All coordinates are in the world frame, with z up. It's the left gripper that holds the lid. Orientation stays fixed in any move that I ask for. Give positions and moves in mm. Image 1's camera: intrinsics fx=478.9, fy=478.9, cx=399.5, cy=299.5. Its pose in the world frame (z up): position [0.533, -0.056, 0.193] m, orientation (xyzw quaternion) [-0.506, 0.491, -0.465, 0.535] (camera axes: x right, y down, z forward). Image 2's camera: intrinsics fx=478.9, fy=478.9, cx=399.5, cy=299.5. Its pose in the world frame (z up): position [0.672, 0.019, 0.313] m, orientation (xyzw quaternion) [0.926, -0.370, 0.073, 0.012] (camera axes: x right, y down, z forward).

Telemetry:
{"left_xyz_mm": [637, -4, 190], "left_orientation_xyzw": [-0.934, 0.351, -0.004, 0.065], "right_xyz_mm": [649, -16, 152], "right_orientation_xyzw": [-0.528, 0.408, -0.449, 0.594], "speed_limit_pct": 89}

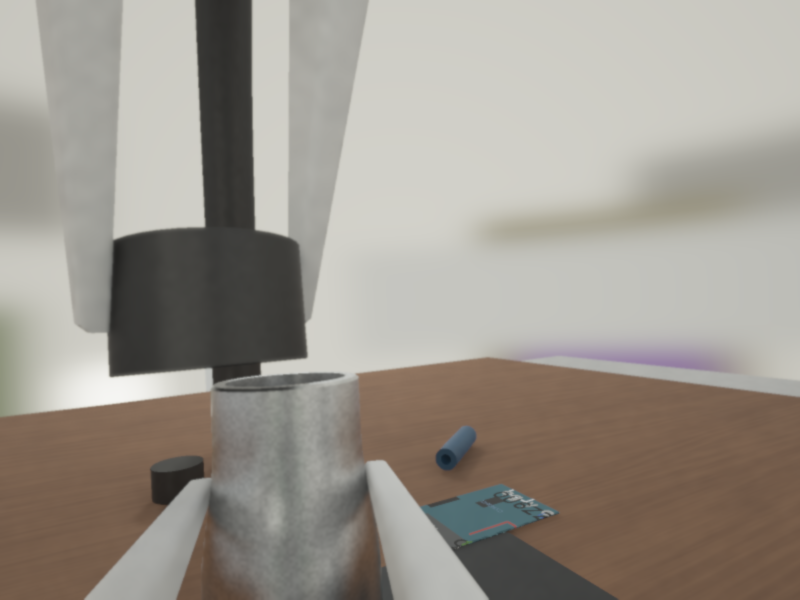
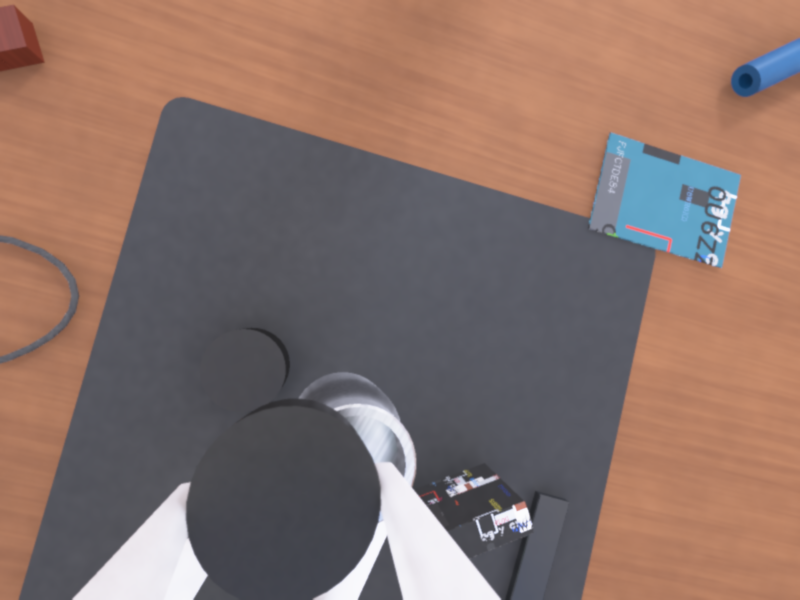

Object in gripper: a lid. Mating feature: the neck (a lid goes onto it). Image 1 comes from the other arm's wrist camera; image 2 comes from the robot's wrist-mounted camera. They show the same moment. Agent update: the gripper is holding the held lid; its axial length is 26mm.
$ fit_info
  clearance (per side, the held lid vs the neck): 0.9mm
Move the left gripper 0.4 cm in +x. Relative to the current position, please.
[4, 0, 0]
